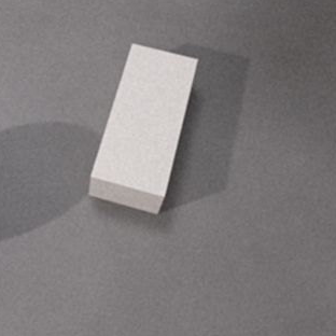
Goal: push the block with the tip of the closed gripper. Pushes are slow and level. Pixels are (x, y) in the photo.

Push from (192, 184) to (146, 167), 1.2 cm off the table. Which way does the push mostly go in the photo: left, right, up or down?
left

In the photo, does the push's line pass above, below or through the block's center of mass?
Below it

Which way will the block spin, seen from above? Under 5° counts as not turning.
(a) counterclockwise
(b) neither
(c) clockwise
c
